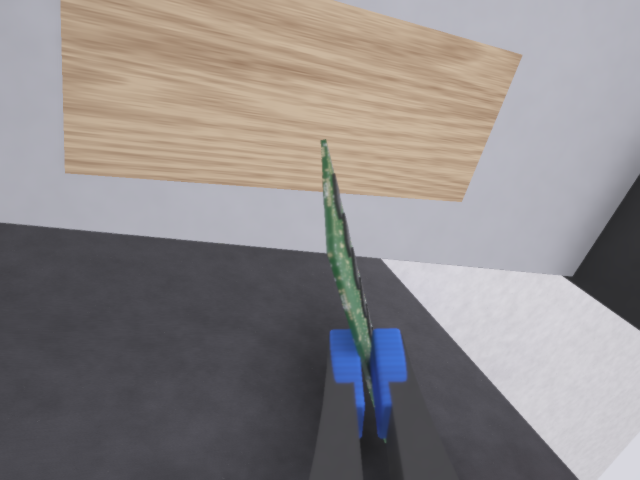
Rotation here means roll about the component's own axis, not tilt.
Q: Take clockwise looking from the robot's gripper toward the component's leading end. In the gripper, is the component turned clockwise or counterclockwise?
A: counterclockwise
